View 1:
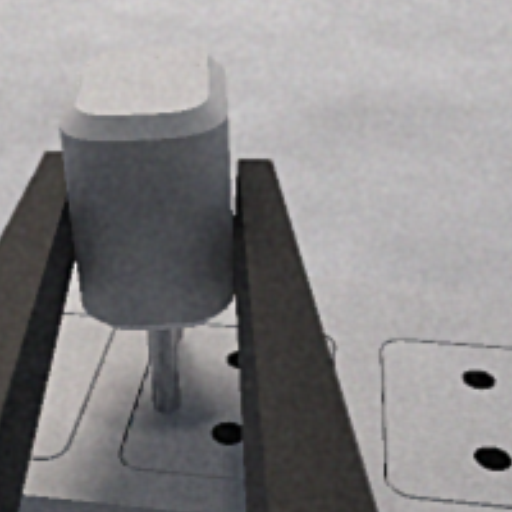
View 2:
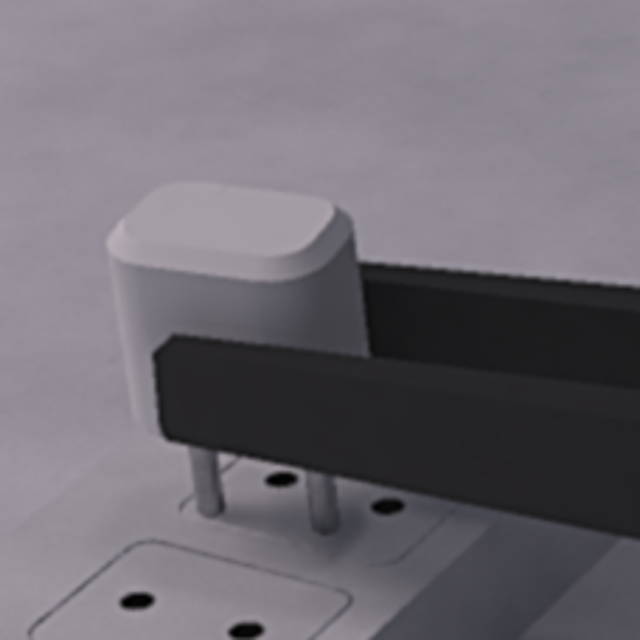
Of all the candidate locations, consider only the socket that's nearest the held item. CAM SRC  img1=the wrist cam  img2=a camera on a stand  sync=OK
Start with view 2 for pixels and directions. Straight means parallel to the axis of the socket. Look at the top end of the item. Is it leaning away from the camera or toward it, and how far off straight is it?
Toward the camera, 2 degrees
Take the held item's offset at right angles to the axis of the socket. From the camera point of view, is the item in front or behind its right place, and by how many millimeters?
In front, 7.0 mm
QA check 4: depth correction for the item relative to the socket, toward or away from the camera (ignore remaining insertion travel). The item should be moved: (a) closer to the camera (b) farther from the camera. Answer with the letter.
b
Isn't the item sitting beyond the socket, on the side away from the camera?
No
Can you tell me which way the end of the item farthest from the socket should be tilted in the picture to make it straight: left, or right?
Right
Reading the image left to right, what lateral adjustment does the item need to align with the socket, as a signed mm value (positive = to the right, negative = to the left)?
+10.2 mm
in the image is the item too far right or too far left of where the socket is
too far left
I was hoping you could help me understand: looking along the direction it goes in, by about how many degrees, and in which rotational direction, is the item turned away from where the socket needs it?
8° counterclockwise
